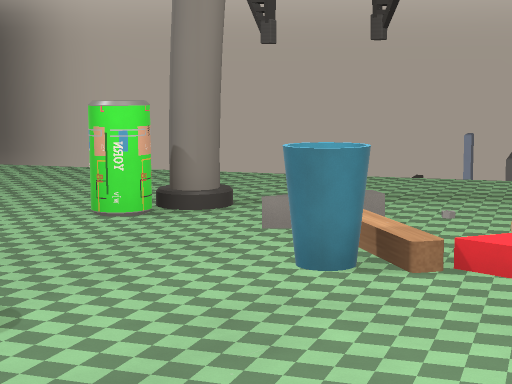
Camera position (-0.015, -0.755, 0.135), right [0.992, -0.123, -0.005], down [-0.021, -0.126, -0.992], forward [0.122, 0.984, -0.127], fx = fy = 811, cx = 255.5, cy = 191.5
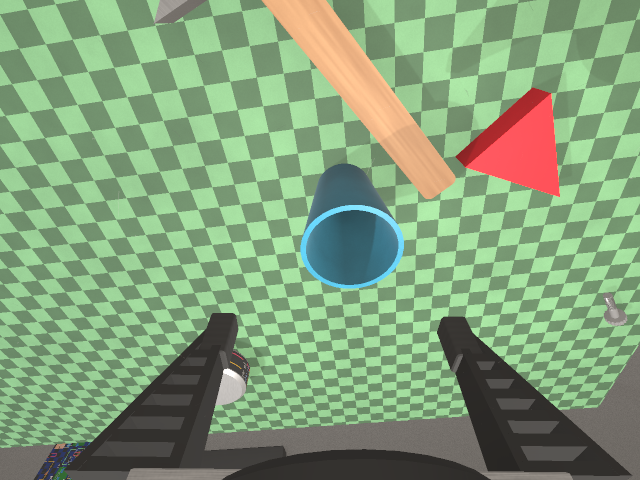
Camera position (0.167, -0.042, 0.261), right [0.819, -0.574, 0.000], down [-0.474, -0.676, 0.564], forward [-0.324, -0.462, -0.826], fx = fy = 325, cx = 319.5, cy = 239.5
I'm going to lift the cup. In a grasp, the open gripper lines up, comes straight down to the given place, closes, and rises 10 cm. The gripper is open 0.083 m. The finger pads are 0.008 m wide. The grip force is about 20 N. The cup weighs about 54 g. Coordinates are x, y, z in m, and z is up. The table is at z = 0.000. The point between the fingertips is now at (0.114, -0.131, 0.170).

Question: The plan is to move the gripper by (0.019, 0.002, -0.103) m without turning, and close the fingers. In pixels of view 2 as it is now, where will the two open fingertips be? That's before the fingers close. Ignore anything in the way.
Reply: (290, 185) and (417, 188)

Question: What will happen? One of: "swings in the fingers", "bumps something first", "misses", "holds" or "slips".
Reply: slips

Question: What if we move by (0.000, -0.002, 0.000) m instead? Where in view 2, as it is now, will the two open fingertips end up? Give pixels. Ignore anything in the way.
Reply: (240, 324) and (440, 327)

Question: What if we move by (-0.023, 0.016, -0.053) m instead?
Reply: (206, 246) and (358, 248)
